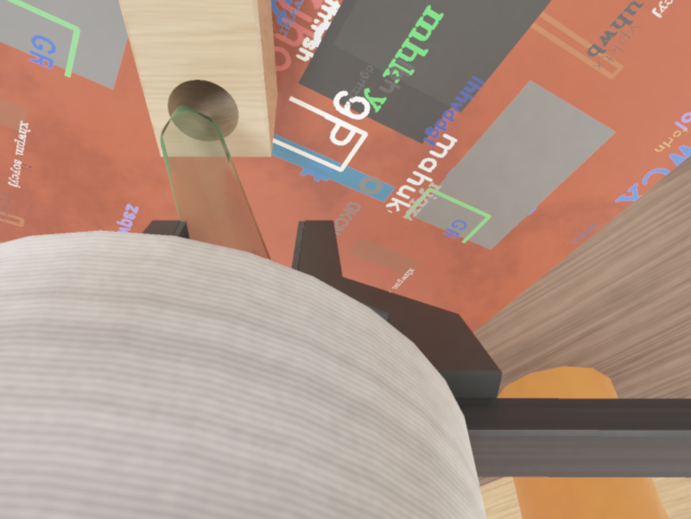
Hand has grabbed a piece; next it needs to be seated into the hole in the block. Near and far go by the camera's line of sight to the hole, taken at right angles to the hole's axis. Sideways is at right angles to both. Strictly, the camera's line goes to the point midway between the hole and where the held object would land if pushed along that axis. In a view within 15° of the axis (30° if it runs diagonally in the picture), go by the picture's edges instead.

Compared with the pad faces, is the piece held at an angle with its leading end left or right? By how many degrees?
Left, 21°

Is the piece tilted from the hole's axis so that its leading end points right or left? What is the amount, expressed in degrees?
Left, 17°

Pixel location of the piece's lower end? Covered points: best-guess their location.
[182, 111]

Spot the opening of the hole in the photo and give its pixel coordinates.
[203, 111]

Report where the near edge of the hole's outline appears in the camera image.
[212, 82]

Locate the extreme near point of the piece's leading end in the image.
[184, 105]

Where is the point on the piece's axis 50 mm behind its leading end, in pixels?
[222, 235]

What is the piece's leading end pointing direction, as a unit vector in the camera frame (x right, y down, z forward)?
[-0.36, -0.69, 0.63]

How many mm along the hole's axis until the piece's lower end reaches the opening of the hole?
1 mm

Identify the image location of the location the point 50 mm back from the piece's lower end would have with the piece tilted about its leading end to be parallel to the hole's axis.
[140, 244]

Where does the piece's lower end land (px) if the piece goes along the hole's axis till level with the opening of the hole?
[183, 110]
